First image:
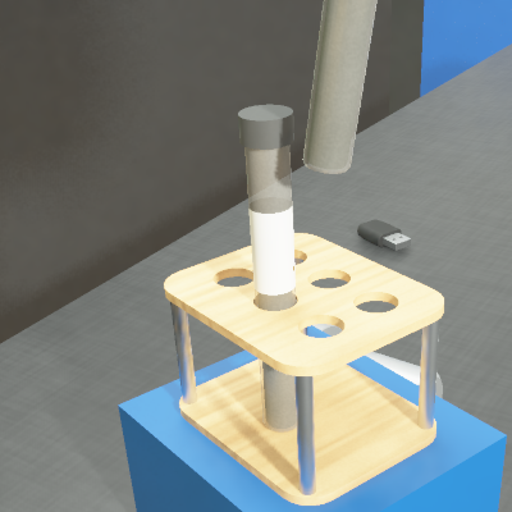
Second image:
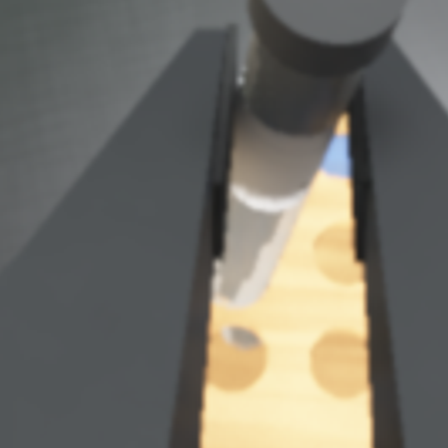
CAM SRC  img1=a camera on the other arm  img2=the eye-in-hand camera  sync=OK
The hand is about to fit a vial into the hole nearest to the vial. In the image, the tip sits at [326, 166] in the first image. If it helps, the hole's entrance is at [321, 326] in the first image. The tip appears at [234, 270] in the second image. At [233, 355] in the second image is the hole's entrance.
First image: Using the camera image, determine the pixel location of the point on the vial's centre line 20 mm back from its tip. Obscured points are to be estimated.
[338, 84]
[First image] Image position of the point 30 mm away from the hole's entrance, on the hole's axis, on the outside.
[319, 225]
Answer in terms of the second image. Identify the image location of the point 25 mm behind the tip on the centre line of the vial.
[250, 221]
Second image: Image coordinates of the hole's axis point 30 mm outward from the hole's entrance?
[228, 297]
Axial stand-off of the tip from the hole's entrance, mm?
45.8 mm
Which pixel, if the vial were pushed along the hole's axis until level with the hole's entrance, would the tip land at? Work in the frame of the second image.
[241, 363]
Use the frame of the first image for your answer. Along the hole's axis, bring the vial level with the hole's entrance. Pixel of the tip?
[328, 325]
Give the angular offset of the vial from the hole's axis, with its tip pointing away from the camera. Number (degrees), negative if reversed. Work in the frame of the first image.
-1
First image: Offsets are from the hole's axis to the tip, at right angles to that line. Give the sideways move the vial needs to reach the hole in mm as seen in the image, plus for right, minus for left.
-2.1 mm
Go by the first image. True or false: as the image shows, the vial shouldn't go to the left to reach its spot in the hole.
False
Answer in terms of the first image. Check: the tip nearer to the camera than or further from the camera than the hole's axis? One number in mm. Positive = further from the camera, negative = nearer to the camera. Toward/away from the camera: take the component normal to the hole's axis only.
0.0
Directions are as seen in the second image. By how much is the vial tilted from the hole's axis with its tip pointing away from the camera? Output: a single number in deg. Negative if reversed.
6
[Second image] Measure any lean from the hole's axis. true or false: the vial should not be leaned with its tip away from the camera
true
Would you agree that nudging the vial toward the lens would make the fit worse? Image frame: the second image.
Yes
